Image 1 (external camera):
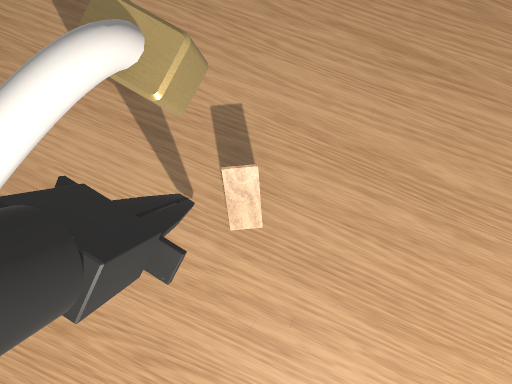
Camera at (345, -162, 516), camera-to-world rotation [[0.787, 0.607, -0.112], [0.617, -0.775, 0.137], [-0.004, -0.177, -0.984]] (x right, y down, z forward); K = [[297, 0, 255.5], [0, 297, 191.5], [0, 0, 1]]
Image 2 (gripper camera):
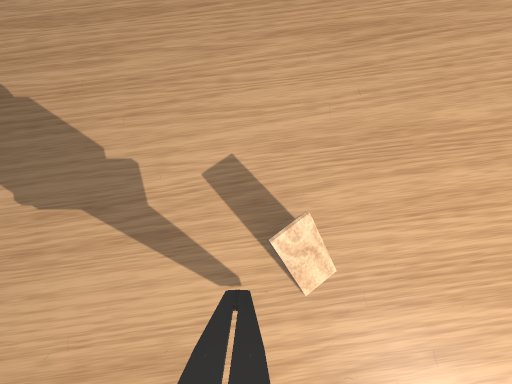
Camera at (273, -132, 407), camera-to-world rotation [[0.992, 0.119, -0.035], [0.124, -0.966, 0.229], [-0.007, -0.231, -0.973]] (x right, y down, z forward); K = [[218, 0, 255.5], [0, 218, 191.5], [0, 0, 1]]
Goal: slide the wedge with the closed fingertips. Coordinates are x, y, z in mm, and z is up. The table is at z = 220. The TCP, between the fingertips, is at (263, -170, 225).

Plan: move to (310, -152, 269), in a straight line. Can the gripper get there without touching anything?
Yes
